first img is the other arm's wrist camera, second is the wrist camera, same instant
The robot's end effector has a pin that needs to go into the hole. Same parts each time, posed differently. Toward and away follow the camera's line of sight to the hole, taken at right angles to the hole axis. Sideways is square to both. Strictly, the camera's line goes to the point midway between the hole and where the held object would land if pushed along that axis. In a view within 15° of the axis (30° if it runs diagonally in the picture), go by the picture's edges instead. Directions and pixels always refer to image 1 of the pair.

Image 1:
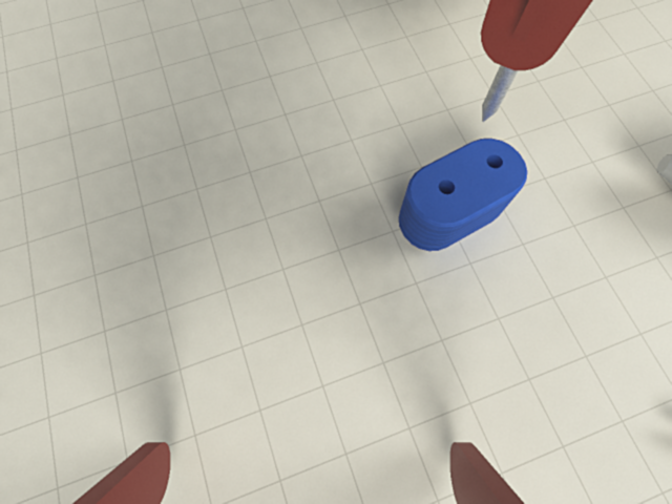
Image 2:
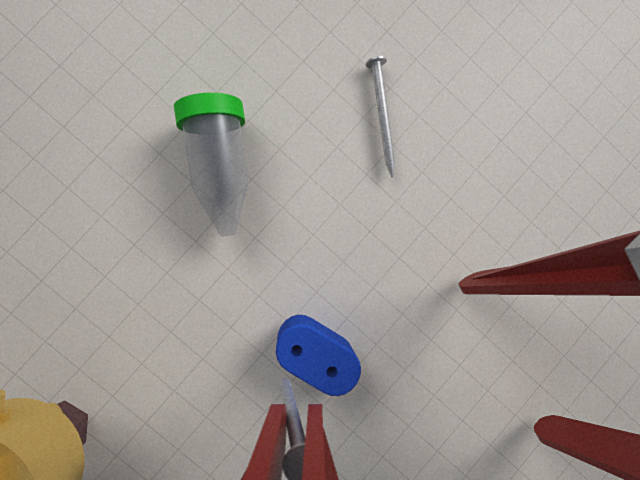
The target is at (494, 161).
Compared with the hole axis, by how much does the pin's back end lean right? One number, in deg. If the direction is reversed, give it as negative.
0

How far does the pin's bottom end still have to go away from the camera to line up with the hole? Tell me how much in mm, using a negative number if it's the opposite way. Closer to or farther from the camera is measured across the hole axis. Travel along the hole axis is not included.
-5.5

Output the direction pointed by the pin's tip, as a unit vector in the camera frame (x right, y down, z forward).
[0.06, 0.26, 0.96]

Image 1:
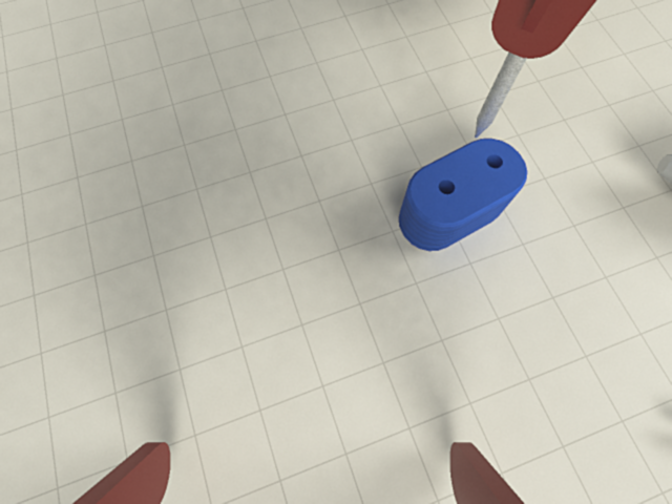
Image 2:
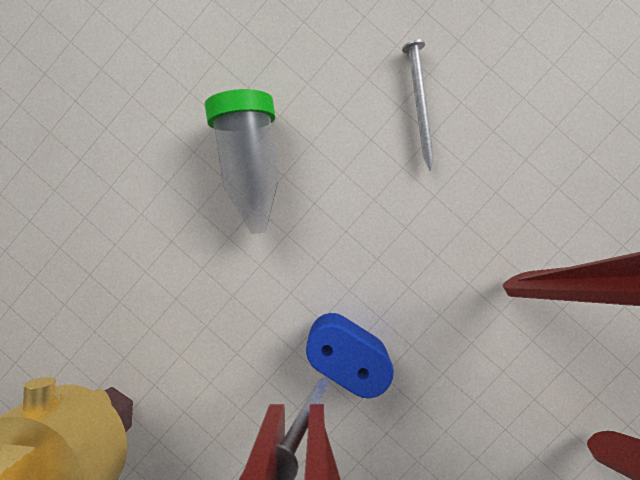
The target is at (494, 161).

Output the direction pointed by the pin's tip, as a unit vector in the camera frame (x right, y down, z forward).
[-0.09, 0.50, 0.86]

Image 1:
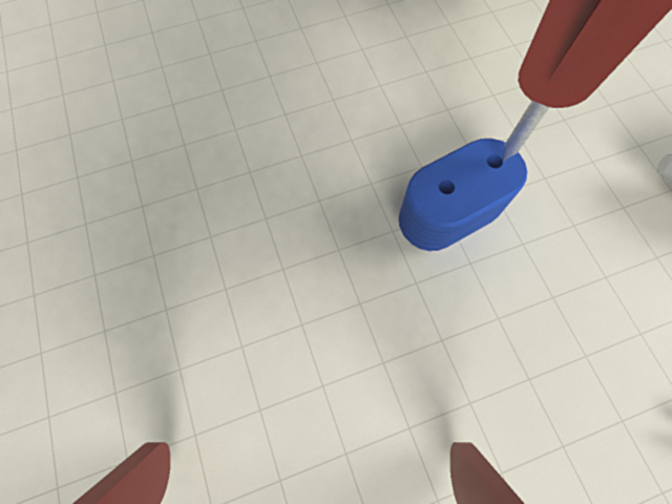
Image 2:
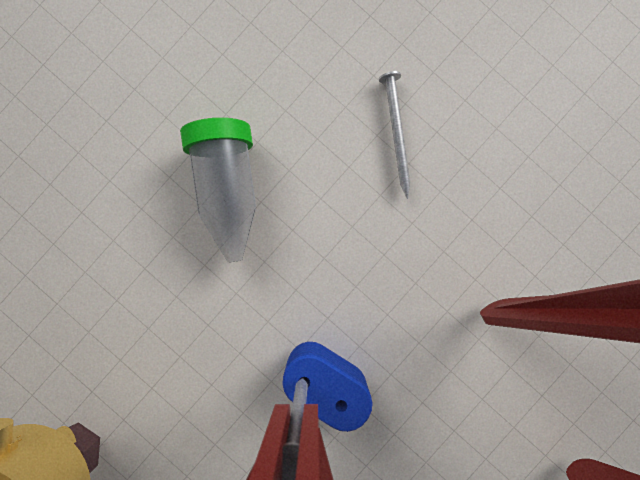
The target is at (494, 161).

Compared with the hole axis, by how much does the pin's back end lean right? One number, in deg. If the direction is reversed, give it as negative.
0

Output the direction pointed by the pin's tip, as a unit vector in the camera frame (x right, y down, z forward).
[0.01, 0.35, 0.94]

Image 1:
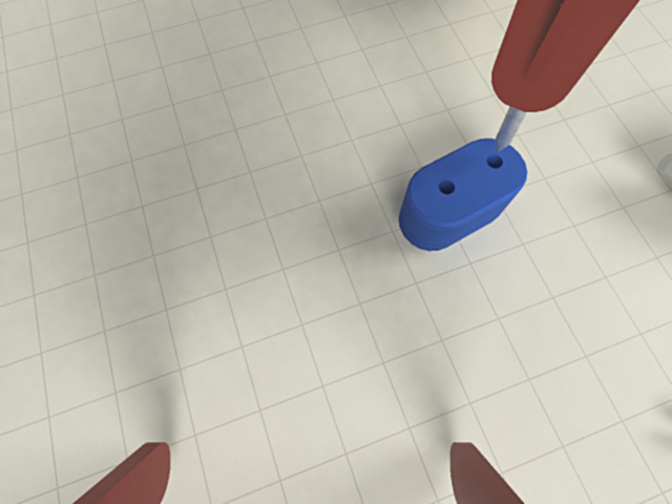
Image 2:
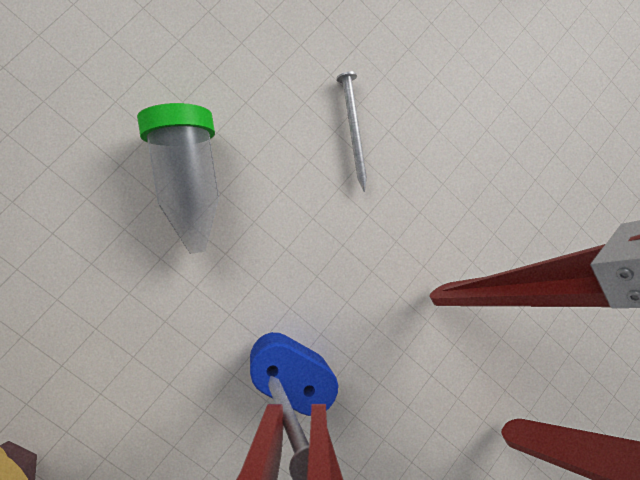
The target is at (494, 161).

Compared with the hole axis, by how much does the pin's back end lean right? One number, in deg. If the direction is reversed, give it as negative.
-3

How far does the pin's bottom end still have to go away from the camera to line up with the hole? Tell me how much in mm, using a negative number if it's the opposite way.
-0.9

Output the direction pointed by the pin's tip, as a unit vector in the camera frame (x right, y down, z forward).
[0.11, 0.28, 0.95]

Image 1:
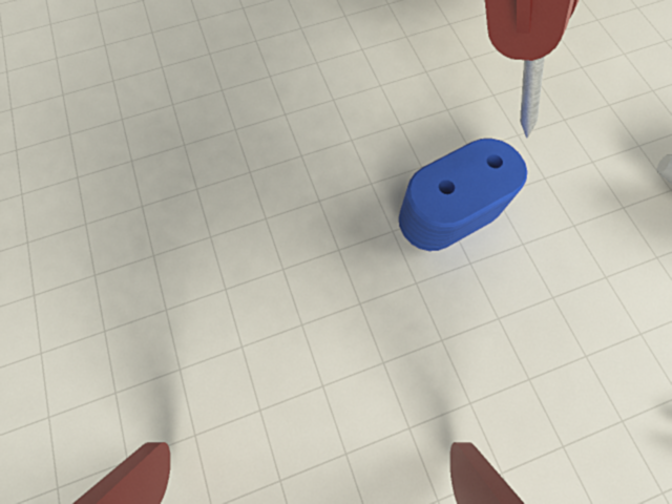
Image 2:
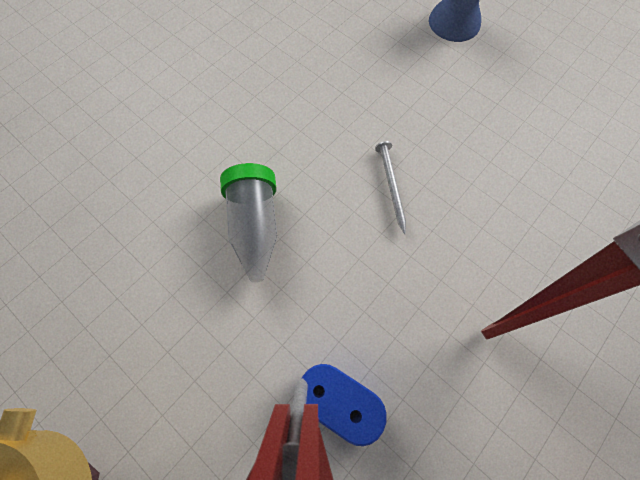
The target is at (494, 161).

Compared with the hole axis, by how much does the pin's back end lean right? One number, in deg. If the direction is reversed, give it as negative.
-20

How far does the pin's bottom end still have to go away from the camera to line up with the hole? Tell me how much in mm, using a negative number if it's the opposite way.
-8.2

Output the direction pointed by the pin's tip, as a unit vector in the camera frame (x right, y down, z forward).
[0.31, 0.48, 0.82]
